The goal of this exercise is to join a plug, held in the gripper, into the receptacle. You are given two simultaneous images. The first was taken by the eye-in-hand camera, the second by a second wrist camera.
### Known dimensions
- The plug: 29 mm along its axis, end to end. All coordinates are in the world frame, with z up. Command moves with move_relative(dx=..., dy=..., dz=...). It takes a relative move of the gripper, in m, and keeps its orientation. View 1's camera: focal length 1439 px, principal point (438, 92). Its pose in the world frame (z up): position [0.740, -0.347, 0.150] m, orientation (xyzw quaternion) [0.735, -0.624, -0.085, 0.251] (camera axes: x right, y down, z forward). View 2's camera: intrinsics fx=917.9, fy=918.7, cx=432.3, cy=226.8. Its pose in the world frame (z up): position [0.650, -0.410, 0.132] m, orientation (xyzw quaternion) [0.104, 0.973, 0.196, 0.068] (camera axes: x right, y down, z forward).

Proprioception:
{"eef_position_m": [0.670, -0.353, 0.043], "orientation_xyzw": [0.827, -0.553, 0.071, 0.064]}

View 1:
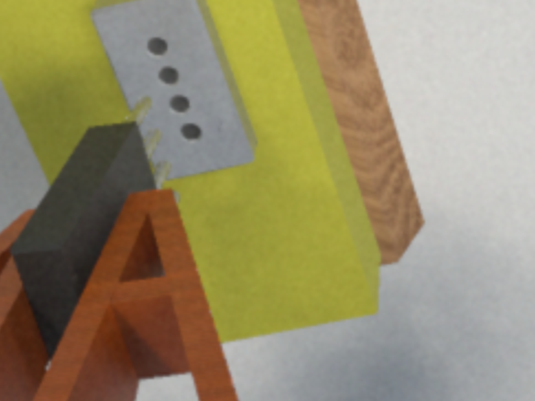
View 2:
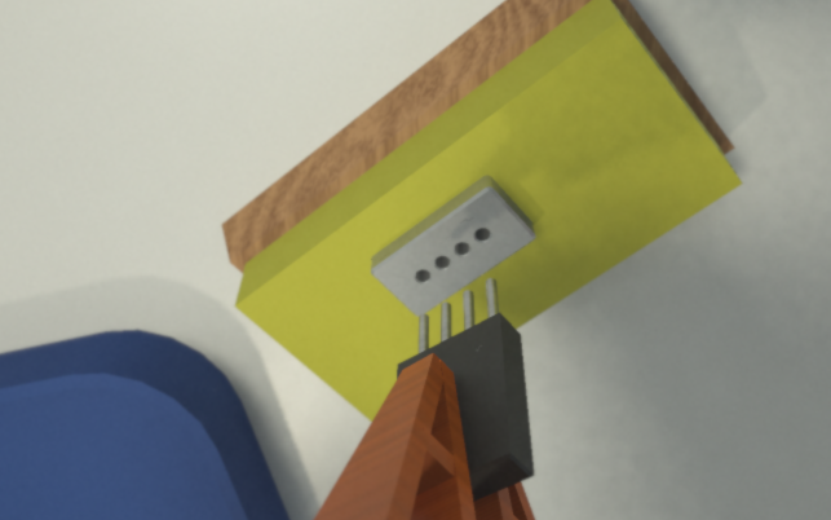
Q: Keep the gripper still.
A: move_relative(dx=0.000, dy=0.000, dz=0.000)
